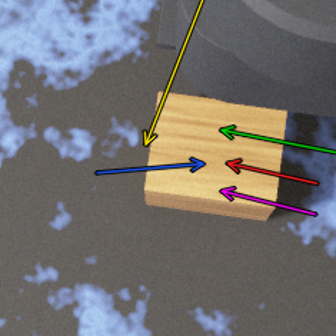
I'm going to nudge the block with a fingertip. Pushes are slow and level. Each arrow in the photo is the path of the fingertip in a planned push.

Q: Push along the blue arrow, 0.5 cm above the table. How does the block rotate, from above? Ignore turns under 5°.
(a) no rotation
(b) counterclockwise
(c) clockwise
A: a
